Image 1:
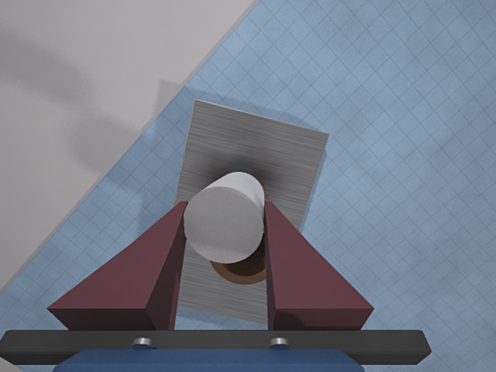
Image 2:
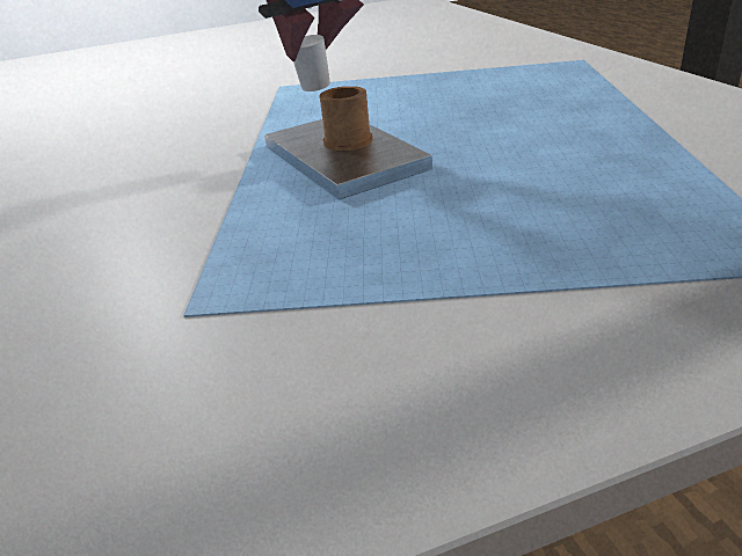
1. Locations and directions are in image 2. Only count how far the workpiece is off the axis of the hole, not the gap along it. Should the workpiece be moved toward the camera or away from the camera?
toward the camera
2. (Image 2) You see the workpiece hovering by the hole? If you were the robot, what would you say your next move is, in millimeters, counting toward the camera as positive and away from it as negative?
+23.5 mm
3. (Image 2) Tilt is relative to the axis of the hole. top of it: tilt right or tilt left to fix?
right
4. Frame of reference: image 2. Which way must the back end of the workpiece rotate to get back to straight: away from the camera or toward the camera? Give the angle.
Away from the camera, 5°
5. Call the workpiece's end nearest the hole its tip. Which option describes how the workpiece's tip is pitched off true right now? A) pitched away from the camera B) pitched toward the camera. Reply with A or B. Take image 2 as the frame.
A
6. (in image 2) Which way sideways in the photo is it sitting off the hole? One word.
left
